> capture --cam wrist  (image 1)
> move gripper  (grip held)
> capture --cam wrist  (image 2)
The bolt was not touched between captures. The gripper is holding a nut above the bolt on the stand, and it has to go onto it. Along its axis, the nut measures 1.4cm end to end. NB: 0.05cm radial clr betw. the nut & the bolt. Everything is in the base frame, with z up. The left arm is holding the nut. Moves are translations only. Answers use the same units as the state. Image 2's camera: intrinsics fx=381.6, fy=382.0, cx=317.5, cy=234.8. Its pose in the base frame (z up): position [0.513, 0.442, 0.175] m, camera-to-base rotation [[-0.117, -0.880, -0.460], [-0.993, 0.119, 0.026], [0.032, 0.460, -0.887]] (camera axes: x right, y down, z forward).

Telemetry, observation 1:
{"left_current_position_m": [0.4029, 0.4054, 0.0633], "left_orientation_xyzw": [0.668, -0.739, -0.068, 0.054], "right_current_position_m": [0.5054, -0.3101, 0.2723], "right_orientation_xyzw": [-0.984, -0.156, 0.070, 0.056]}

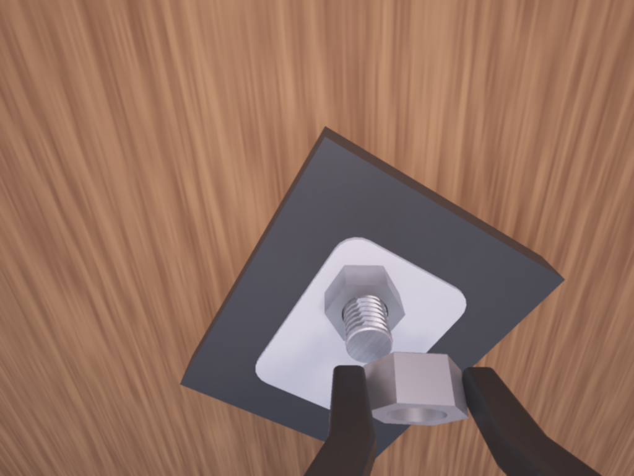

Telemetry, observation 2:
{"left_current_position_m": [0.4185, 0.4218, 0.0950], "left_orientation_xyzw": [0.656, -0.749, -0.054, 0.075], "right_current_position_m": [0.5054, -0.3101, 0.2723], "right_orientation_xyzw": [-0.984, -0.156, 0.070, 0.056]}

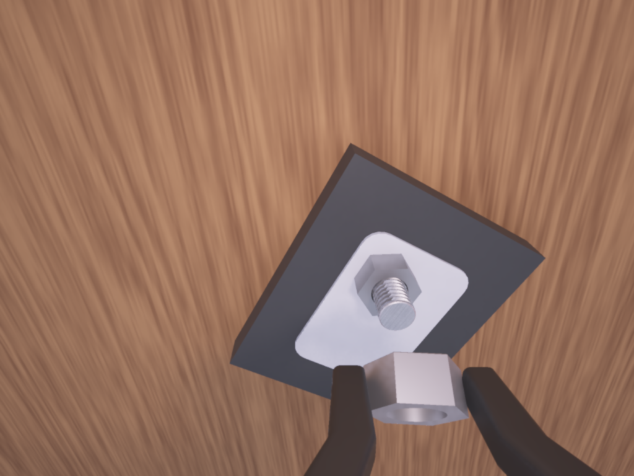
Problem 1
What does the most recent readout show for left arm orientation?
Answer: [0.656, -0.749, -0.054, 0.075]

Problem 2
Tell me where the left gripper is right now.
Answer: [0.4185, 0.4218, 0.0950]
